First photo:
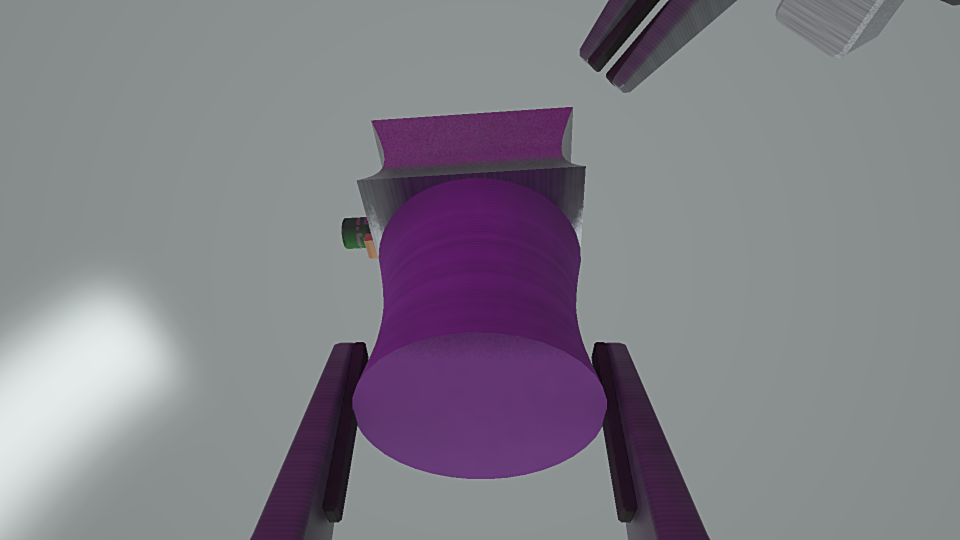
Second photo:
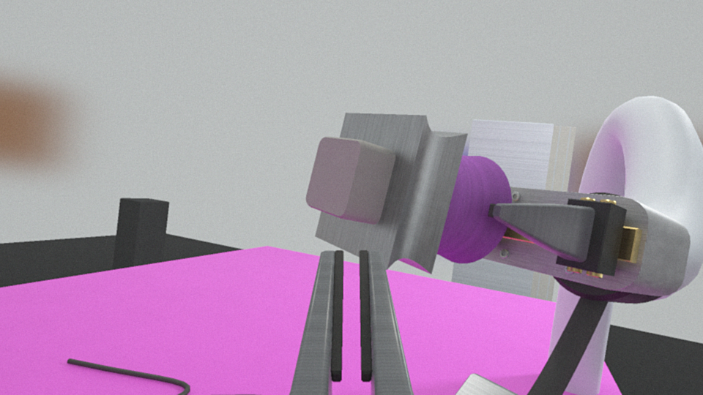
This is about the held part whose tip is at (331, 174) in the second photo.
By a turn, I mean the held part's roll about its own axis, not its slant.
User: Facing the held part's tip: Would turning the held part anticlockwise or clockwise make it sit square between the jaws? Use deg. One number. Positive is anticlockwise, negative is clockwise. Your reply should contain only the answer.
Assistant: +4
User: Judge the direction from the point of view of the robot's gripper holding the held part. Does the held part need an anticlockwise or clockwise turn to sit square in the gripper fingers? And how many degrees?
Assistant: clockwise, 4 degrees
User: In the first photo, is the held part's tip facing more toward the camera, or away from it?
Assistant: away
